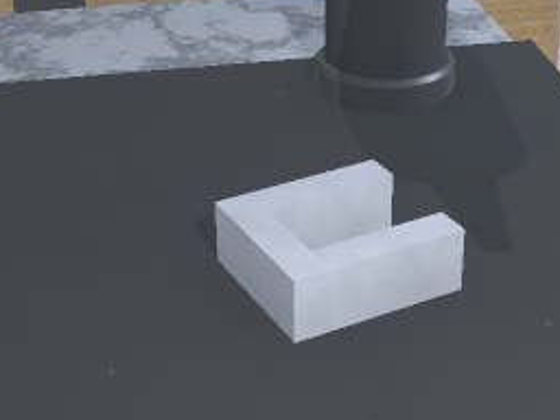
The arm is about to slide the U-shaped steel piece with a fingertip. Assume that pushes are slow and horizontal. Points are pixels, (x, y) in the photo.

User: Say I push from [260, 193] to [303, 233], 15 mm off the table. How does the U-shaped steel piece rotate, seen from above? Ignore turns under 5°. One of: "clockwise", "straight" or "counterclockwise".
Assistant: straight
